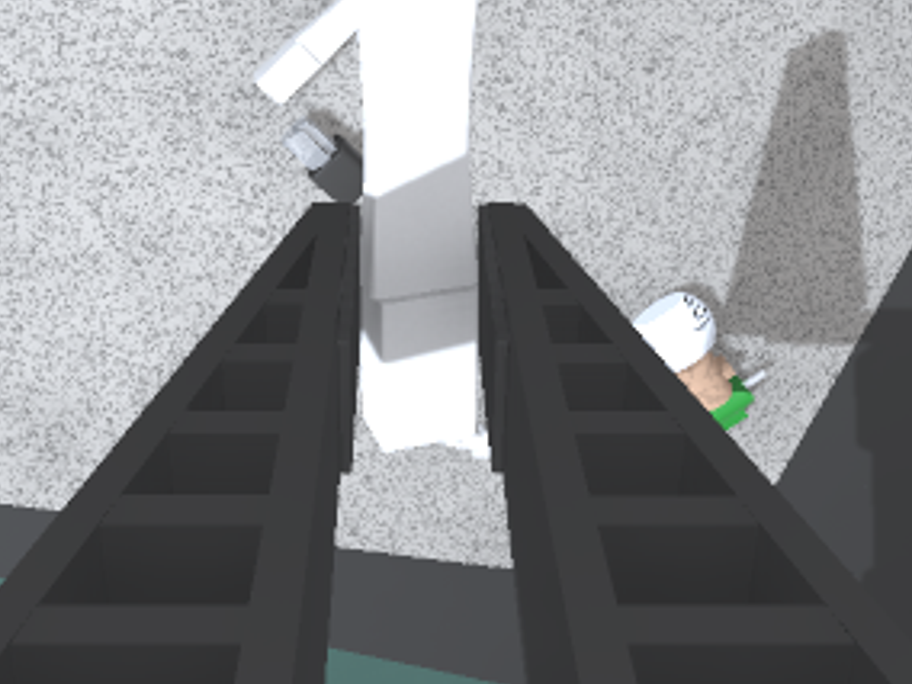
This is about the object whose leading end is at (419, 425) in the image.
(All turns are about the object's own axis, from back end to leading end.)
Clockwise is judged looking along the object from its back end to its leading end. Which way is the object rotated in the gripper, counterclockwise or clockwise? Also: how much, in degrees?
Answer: counterclockwise, 18 deg
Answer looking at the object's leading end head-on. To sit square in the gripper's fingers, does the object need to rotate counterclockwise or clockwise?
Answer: counterclockwise
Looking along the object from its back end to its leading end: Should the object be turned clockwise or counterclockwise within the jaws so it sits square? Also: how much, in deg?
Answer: clockwise, 18 deg
